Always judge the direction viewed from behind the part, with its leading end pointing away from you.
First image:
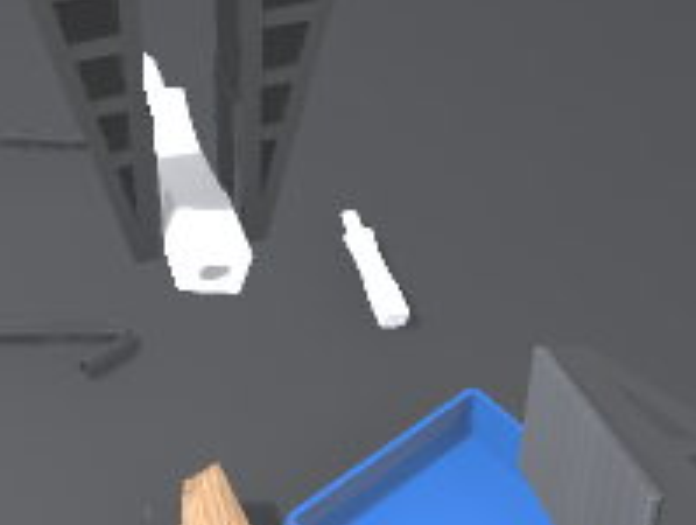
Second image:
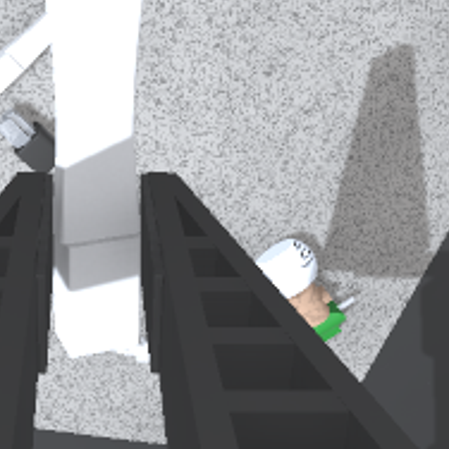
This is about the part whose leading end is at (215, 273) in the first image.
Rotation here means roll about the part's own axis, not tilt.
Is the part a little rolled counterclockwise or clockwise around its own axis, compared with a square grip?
Counterclockwise
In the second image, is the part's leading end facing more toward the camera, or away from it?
Away
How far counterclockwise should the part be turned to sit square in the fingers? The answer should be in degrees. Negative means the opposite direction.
-18
